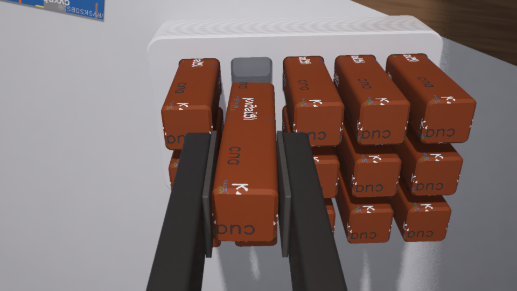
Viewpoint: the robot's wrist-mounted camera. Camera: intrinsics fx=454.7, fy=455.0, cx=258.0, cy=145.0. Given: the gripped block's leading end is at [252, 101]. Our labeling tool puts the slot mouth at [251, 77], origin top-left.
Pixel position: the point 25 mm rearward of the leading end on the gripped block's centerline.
[250, 132]
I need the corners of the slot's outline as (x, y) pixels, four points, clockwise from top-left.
[230, 57], [272, 56], [272, 95], [232, 96]
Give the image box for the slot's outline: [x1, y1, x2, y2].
[230, 56, 272, 96]
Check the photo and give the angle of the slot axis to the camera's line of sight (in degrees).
20.2°
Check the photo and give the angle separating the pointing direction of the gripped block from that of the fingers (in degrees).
2.2°
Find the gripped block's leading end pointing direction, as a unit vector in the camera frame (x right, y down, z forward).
[0.02, -0.48, 0.88]
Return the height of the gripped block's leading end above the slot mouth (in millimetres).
19 mm
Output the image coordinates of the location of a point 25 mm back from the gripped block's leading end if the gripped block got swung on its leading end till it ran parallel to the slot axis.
[253, 132]
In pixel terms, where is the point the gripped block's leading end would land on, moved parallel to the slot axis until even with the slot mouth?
[252, 83]
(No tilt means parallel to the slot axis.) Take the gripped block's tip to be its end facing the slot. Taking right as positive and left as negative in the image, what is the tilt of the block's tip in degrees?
2.2°
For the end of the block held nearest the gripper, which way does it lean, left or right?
left
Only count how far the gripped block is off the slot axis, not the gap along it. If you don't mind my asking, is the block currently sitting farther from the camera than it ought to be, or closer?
farther
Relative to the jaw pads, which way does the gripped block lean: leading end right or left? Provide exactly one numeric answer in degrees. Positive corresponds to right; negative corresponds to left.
+2.2
